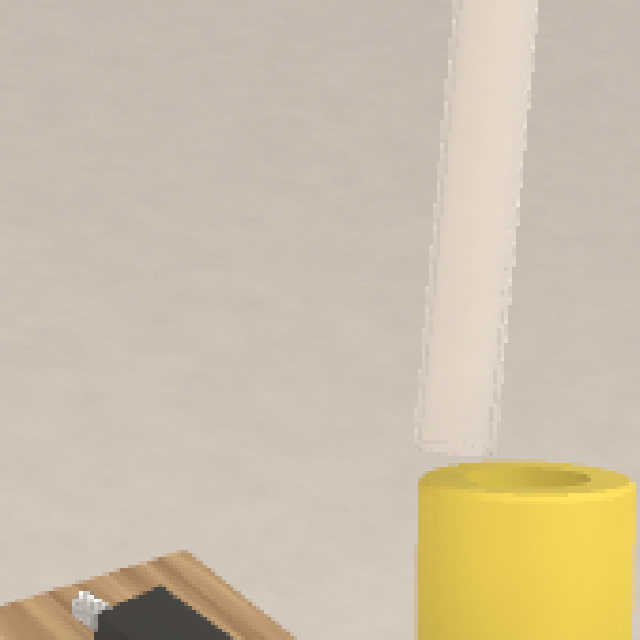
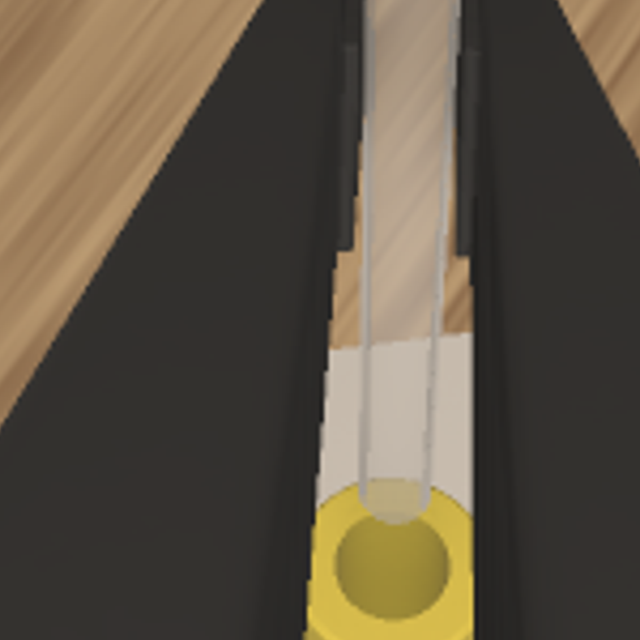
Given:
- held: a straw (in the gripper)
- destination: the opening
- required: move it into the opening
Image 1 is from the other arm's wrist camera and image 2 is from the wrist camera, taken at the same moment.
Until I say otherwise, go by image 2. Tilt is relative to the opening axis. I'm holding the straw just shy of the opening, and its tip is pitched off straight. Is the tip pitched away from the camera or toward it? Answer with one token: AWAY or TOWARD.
AWAY
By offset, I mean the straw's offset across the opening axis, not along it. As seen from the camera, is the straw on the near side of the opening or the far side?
far
